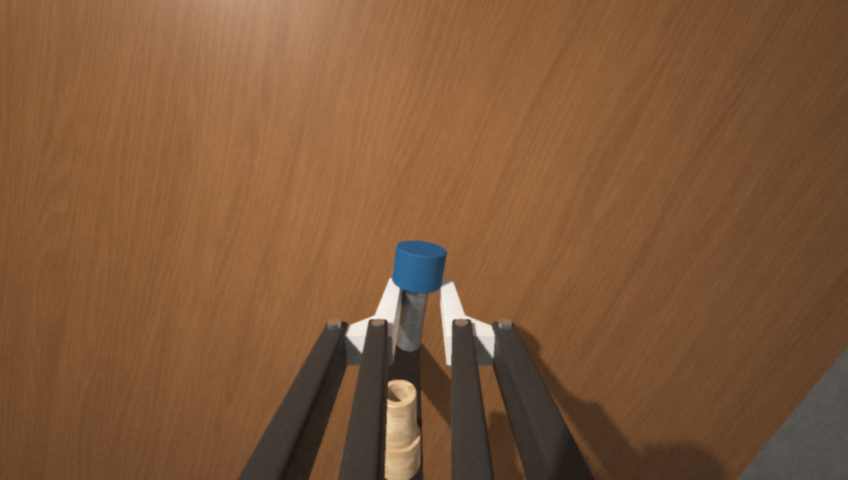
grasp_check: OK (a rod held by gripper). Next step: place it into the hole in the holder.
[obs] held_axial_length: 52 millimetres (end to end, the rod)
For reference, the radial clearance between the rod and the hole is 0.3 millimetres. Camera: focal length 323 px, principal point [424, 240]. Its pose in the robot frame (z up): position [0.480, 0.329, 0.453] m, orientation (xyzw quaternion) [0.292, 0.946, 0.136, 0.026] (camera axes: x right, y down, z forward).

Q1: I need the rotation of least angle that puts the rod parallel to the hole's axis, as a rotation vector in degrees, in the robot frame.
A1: [0, 0, 8]
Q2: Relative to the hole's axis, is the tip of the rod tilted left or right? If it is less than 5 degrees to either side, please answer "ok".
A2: Left
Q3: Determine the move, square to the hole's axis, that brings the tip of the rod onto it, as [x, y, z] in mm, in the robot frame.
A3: [4.6, -3.1, 3.6]
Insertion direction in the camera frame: [0.00, 0.96, 0.27]
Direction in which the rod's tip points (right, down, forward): [-0.14, 0.95, 0.27]
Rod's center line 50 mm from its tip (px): [421, 251]
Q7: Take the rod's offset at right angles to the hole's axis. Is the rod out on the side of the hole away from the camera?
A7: Yes
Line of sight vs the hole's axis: 49 degrees
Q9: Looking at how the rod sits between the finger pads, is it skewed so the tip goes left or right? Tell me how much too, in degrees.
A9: Left, 8 degrees
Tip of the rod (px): [407, 346]
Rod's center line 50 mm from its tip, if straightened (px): [406, 250]
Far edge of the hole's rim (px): [397, 383]
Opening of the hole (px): [397, 392]
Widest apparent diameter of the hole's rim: 26 px
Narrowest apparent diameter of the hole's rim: 18 px
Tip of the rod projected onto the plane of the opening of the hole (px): [408, 386]
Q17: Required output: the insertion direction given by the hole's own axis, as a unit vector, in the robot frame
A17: [0.56, 0.83, 0.00]
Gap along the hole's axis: 24 mm
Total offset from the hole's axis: 7 mm
